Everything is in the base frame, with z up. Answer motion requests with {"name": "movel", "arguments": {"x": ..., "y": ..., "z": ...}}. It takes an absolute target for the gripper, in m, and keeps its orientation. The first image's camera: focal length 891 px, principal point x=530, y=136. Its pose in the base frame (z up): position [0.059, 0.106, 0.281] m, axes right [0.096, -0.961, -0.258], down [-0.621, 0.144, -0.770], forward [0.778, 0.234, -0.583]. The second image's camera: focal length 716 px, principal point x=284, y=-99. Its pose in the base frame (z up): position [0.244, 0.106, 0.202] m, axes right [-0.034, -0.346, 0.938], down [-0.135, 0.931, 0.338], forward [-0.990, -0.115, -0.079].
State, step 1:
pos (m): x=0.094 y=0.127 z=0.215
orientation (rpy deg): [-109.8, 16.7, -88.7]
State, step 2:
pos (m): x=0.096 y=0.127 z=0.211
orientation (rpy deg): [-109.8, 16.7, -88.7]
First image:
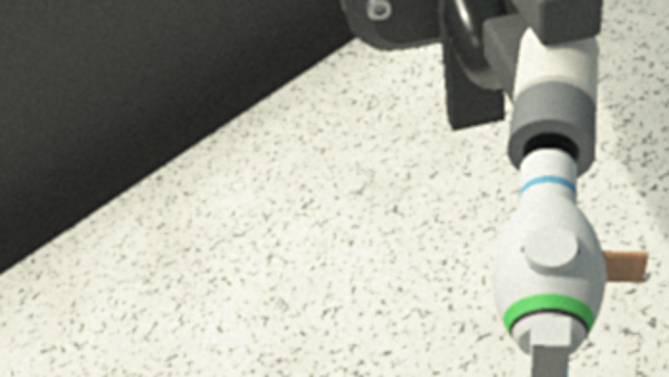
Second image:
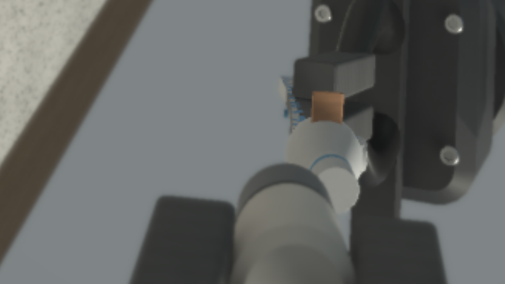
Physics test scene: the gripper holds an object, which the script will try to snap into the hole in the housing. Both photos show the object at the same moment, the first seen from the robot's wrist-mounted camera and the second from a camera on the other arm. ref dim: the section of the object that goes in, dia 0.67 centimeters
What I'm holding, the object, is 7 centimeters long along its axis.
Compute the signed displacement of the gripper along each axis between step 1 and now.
x=0.002 y=0.000 z=-0.004
